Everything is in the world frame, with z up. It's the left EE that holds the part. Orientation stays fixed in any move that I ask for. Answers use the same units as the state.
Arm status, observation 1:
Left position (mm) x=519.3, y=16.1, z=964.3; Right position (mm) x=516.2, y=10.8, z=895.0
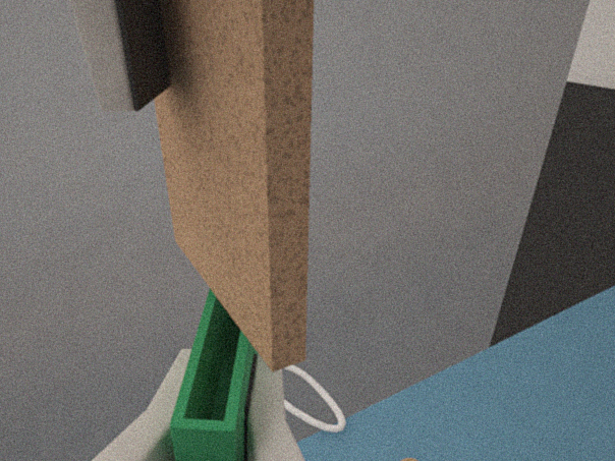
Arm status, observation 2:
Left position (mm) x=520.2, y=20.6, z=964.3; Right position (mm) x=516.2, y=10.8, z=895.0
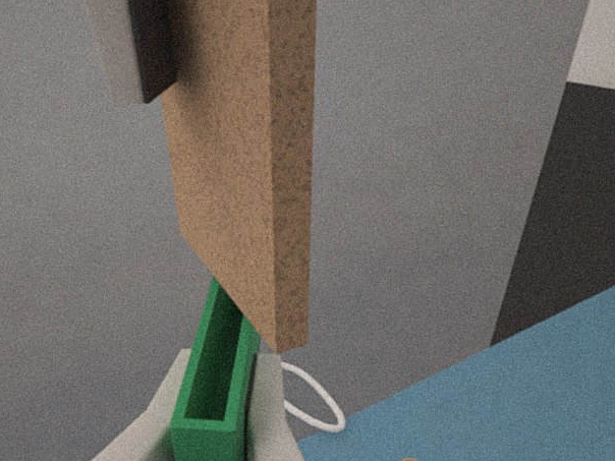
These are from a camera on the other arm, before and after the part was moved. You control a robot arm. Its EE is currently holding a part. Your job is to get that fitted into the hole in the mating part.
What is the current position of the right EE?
x=516.2, y=10.8, z=895.0

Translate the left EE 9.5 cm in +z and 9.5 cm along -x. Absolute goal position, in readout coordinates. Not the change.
x=425.2, y=20.6, z=1059.3
